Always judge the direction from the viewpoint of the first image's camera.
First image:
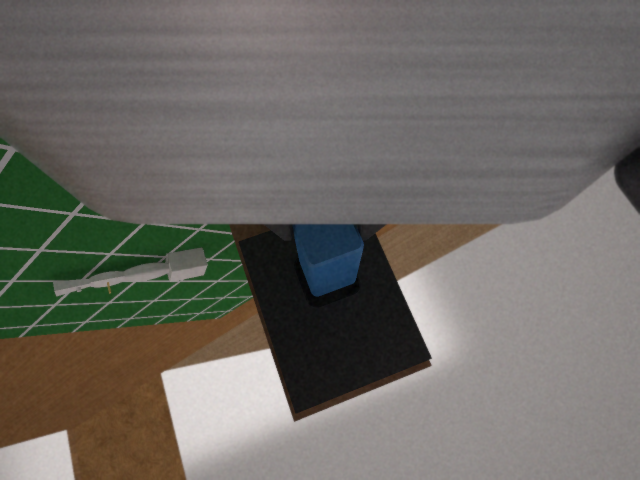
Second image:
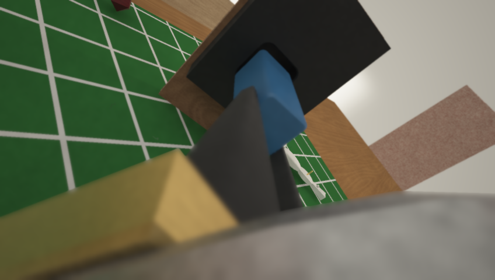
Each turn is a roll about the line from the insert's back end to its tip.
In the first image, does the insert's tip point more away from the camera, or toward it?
Away
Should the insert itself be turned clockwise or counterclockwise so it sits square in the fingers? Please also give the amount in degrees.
Clockwise, 21 deg
